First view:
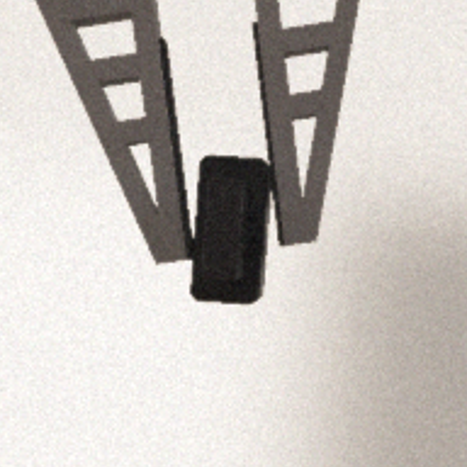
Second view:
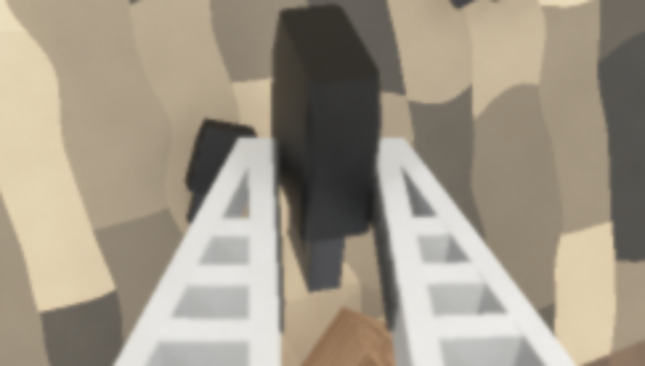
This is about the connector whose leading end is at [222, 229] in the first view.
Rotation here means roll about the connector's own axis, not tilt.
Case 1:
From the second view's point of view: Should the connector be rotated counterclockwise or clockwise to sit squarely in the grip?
clockwise
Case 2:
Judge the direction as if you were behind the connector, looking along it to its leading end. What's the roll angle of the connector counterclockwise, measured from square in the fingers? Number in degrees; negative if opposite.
12
